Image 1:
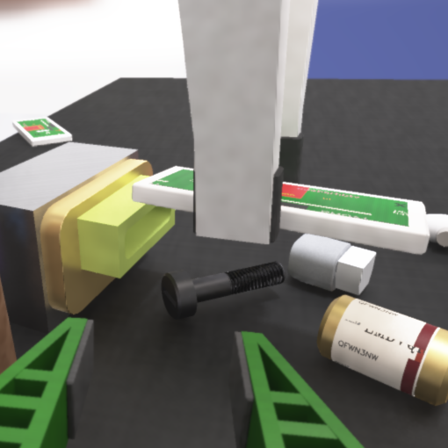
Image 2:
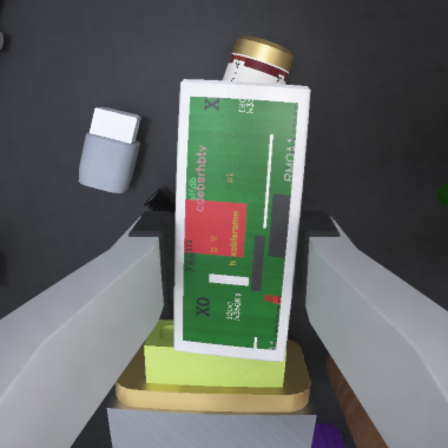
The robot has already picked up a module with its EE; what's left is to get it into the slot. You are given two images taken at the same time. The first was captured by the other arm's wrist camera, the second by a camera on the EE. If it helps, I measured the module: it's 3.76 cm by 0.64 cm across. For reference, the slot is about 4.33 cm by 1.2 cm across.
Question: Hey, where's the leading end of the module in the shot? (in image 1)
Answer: [153, 182]

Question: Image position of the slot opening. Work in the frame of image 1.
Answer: [150, 225]

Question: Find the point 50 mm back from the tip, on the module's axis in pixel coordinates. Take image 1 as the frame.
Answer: [291, 204]

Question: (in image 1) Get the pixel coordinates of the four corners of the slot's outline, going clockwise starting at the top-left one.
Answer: [124, 232], [171, 193], [171, 218], [125, 262]

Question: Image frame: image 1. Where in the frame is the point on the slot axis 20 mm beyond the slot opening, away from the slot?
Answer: [197, 233]

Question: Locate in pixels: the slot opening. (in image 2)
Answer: [215, 334]

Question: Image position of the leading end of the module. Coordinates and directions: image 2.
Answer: [229, 353]

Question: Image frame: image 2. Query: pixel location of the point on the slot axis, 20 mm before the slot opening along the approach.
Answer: [217, 287]

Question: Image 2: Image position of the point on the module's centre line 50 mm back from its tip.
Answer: [237, 210]

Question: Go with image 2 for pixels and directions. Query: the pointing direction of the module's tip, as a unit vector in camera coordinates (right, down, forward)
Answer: [-0.06, 0.96, 0.28]

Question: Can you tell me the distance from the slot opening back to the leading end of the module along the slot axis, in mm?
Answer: 4 mm

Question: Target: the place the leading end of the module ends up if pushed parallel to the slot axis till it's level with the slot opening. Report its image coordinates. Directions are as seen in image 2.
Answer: [228, 363]

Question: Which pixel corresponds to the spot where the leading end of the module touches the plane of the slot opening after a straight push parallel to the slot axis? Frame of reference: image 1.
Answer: [143, 180]

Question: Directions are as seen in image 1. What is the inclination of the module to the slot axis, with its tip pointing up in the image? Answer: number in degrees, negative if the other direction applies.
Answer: 1.1

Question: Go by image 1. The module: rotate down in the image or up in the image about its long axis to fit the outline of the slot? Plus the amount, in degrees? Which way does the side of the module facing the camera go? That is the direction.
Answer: Down, 7.4 deg

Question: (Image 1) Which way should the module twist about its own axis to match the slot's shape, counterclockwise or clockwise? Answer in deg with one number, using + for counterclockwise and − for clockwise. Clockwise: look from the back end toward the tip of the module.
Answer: 7.4

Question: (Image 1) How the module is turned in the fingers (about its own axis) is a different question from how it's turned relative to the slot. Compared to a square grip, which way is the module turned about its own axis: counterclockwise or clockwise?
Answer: Clockwise

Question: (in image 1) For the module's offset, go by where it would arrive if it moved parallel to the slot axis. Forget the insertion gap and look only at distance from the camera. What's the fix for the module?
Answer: Move it away from the camera.

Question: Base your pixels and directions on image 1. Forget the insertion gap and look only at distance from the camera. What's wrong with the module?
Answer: Too close to the camera.

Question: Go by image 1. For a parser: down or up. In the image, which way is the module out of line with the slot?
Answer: up

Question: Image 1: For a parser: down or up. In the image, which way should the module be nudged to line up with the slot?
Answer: down
